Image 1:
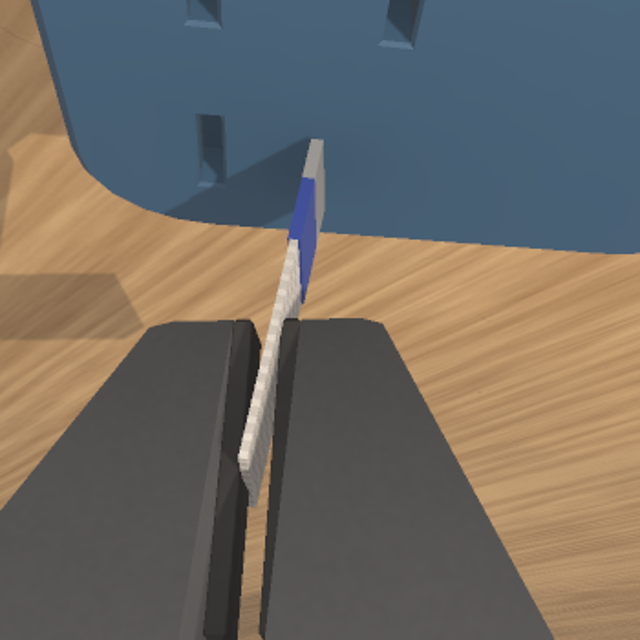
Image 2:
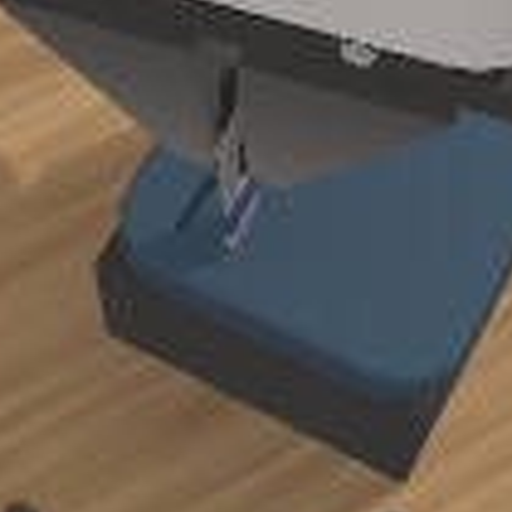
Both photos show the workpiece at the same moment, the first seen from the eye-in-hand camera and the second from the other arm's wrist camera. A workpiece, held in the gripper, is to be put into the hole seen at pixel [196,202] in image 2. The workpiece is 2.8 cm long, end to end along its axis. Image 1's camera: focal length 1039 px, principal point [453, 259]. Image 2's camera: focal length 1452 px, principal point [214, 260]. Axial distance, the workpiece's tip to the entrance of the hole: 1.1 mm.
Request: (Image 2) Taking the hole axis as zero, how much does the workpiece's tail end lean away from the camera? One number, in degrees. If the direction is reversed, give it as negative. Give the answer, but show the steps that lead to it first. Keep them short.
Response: Tip at [243, 225]
20 mm back along its center line: [235, 153]
If it were straight, that would be at [245, 169]
The difference has a component of 16.5 px farther from the camera
At about 5.74 px/mm, that's 16.5 / 5.74 = 2.9 mm
Its tail end leans asin(2.9 / 20) = 8° that way, so its tip points closer to the camera
So: 8
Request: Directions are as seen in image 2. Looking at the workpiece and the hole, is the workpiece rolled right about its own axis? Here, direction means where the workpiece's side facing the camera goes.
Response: yes
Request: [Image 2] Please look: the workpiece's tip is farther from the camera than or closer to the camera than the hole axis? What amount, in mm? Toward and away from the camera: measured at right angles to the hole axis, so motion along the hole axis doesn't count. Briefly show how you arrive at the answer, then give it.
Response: Image 2: tip at [243, 225], hole at [196, 202]
Image 1: tip at [318, 175], hole at [210, 153]
Let g be the gap along the axis, d the offset away from image 2's camera, and s the offset to the right in image 2
s ≈ 7.9 mm
In image 2 it looks -4.1 mm out along the axis: 0.45 g + 0.89 d - 0.03 s = -4.1
In image 1 it looks 0.7 mm out along the axis: 0.86 g - 0.43 d - 0.28 s = 0.7
Solving: g = 1.0 mm, d = -4.8 mm
So: closer, 4.8 mm
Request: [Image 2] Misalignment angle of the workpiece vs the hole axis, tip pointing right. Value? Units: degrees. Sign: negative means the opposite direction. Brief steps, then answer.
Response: Tip at [243, 225]
20 mm back along its center line: [235, 153]
If it were straight, that would be at [245, 169]
The difference has a component of 10.1 px left
At about 6.55 px/mm, that's 10.1 / 6.55 = 1.5 mm
Its tail end leans asin(1.5 / 20) = 4° that way, so its tip points right
So: 4
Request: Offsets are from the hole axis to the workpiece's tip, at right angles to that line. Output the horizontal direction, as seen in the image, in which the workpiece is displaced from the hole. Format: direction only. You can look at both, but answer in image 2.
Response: right
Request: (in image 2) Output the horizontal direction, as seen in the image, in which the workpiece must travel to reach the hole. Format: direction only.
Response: left
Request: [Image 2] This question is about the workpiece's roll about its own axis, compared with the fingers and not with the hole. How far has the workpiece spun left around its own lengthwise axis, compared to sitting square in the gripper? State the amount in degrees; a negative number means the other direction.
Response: 6
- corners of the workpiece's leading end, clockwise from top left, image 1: [311, 138], [323, 140], [324, 210], [313, 208]
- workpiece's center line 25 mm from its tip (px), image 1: [256, 444]
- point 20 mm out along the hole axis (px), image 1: [185, 375]
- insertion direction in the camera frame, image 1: [-0.01, -0.90, 0.44]
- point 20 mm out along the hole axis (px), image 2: [194, 144]
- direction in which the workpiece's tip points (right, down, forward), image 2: [0.08, 0.53, 0.84]
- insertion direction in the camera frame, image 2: [0.00, 0.41, 0.91]
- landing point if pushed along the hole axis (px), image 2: [243, 227]
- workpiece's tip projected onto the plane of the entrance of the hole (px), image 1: [318, 165]
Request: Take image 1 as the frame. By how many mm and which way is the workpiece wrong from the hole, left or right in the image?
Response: 9.3 mm right
